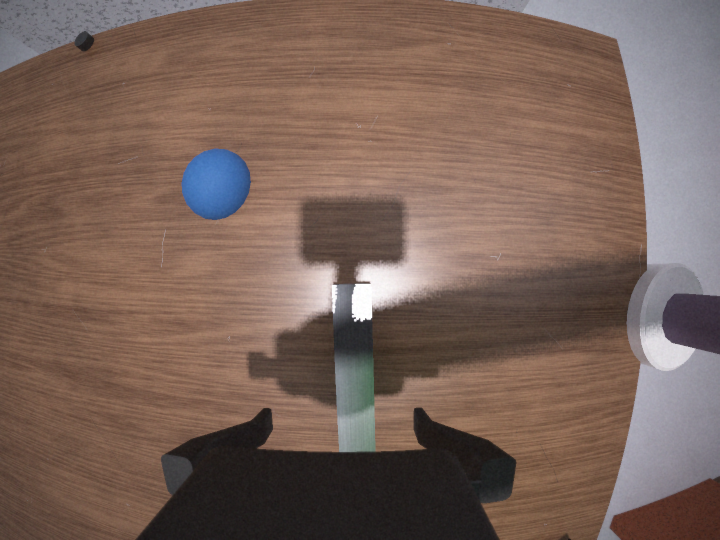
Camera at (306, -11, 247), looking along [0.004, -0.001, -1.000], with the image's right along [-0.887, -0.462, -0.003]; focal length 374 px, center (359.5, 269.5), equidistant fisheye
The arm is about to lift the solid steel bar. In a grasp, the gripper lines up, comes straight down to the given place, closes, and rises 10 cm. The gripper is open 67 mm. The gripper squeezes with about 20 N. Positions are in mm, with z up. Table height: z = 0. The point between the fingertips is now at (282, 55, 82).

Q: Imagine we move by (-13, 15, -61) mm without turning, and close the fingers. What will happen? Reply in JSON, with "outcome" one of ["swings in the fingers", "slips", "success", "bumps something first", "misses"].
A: {"outcome": "misses"}
